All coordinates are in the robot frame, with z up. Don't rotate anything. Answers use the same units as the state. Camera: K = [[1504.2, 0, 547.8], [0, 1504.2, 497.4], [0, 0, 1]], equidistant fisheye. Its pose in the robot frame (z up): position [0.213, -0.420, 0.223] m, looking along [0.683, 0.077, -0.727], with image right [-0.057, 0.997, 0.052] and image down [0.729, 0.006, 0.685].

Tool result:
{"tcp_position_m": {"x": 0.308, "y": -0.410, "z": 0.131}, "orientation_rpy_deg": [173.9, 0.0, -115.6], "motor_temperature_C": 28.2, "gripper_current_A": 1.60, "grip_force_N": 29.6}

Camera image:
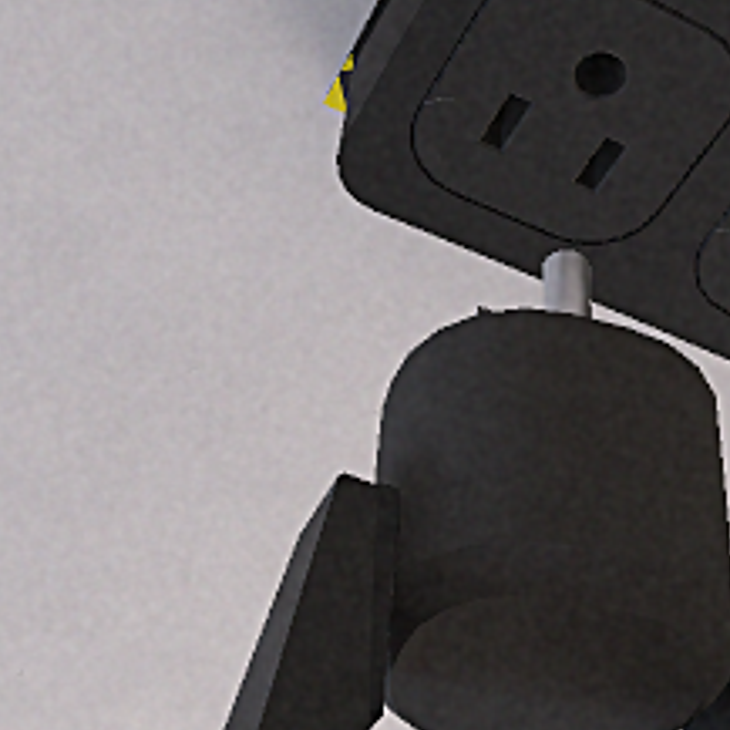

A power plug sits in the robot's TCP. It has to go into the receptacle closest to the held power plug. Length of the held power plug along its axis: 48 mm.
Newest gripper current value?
1.60 A
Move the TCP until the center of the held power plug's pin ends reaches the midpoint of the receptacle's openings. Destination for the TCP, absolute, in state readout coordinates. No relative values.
{"x": 0.299, "y": -0.406, "z": 0.104}
